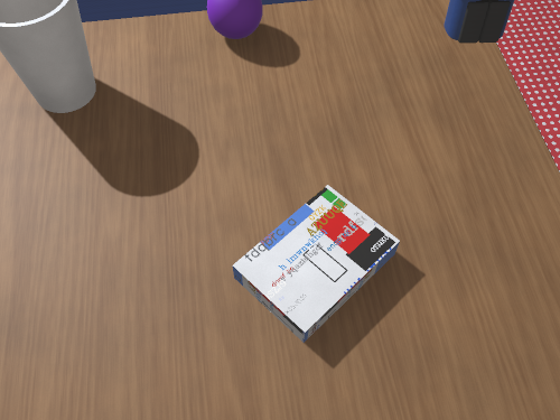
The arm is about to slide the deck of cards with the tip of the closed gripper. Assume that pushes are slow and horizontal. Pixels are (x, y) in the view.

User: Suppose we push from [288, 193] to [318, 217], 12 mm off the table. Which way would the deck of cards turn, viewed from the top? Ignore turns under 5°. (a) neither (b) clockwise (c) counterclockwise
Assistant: b
